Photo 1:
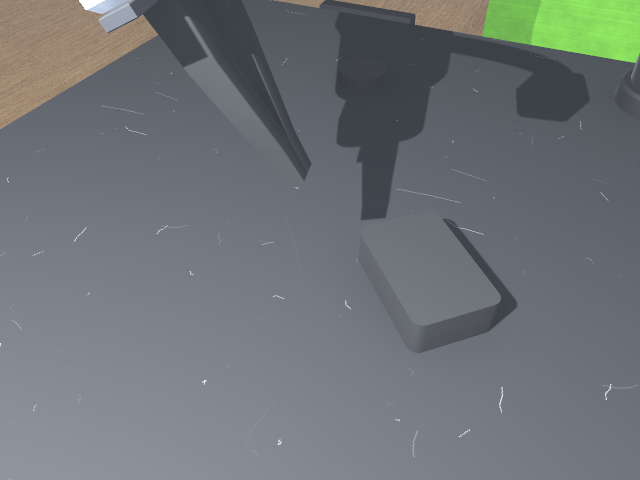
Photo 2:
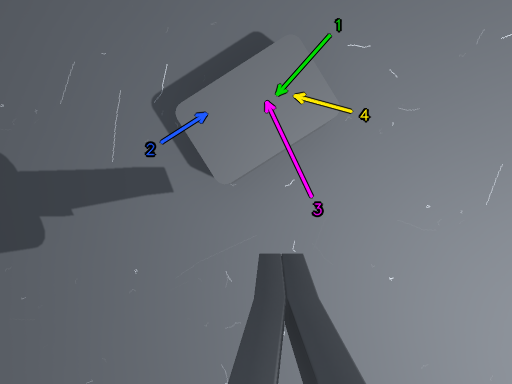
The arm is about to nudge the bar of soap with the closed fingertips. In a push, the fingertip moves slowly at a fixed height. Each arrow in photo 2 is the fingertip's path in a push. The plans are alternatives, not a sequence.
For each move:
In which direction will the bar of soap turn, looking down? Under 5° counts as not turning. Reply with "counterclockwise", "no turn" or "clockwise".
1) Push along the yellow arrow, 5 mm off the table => counterclockwise
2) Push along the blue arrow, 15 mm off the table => clockwise
